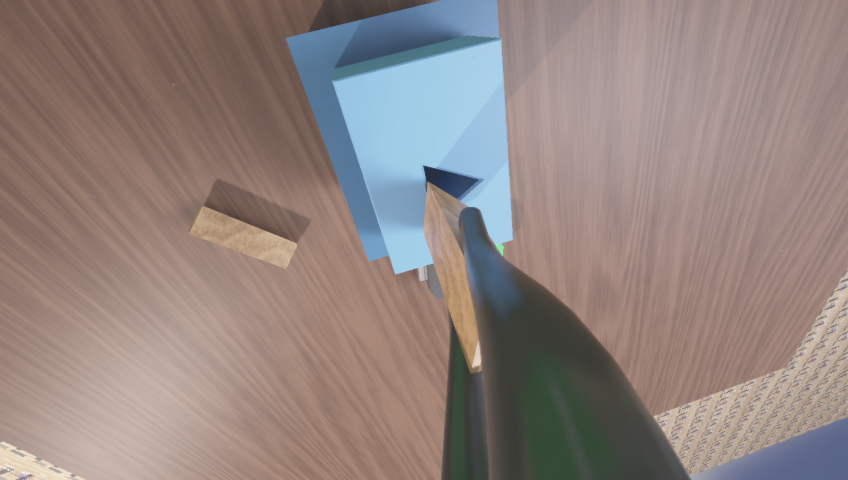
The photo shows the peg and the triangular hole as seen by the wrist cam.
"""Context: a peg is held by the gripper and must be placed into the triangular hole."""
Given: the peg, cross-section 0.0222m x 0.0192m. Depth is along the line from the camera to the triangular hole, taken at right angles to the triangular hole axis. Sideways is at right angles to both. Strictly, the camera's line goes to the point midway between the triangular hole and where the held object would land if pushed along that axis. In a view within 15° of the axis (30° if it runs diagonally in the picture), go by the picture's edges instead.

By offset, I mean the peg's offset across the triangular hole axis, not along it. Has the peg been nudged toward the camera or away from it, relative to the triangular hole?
Away from it
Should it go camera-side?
Yes.
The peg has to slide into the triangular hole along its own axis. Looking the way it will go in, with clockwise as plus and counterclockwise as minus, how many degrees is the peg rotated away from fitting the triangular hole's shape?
+17°
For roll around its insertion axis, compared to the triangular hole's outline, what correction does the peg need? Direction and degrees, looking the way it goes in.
Counterclockwise 17°
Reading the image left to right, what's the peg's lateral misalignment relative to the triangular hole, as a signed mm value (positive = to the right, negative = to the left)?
-5.5 mm
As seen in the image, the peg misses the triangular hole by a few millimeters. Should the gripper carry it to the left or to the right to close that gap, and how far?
To the right, 5.5 mm
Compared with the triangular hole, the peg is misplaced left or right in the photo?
Left
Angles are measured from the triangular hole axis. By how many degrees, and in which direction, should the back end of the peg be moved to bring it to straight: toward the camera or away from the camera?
2°, away from the camera
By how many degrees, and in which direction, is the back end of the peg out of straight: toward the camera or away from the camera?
2°, toward the camera
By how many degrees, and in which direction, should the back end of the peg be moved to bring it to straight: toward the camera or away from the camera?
2°, away from the camera
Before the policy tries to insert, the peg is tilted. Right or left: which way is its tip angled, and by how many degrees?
Right, 2 degrees
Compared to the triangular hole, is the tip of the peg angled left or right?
Right.
